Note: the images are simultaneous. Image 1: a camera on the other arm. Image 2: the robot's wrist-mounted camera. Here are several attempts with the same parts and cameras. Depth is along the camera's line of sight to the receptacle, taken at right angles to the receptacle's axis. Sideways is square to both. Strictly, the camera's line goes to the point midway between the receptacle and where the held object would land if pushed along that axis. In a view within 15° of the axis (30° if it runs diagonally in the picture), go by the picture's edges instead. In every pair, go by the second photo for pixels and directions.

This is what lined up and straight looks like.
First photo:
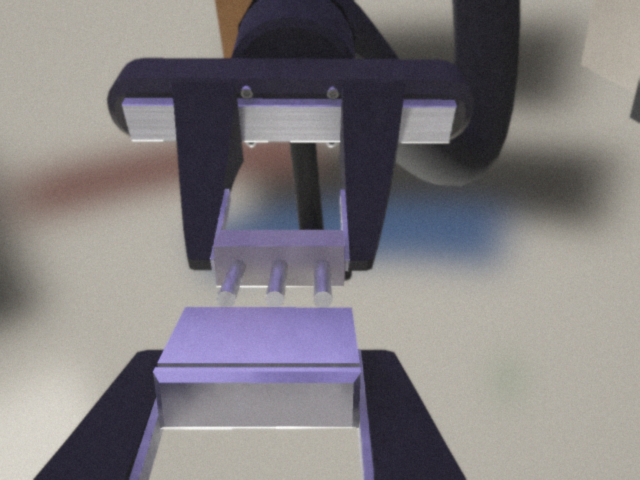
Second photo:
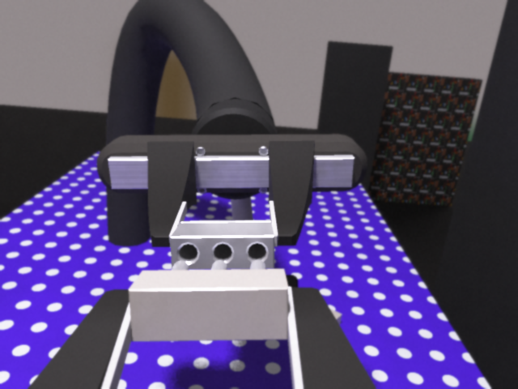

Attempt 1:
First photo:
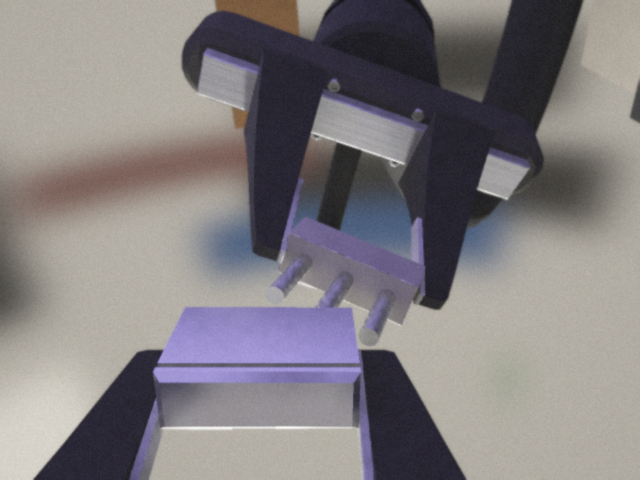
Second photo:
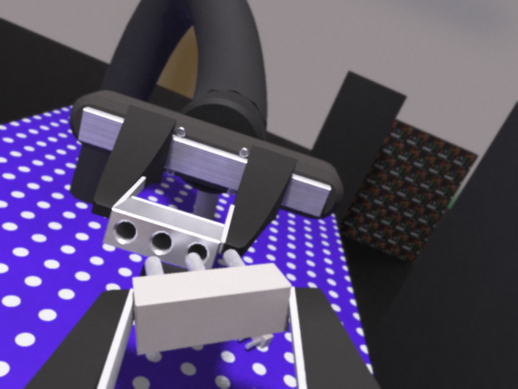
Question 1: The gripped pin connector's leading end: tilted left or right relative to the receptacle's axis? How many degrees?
19 degrees left
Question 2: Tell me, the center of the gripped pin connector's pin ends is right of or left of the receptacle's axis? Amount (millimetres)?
11.2 mm right
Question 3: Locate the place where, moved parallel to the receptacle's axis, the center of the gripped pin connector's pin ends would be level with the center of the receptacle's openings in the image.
(195, 253)

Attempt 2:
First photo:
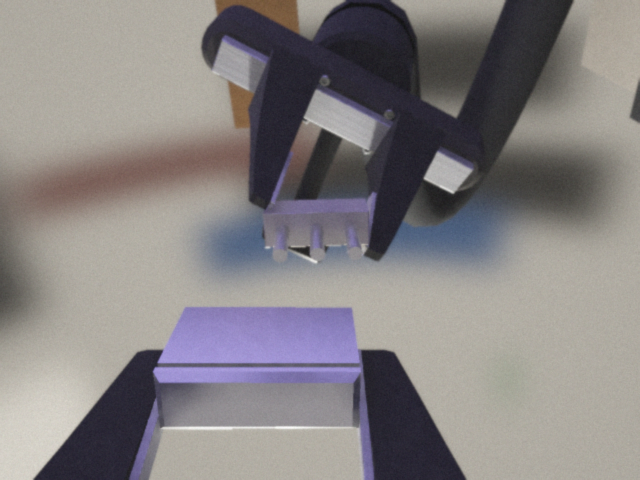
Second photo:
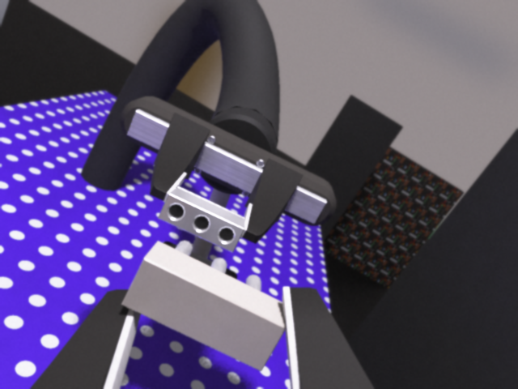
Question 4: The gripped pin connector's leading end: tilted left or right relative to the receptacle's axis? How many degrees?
2 degrees right
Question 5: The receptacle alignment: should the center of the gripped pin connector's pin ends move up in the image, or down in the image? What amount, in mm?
2.0 mm up
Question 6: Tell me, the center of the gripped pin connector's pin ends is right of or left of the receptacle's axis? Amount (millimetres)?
11.2 mm right
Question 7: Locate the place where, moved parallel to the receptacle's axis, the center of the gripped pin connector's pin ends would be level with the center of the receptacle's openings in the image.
(227, 227)
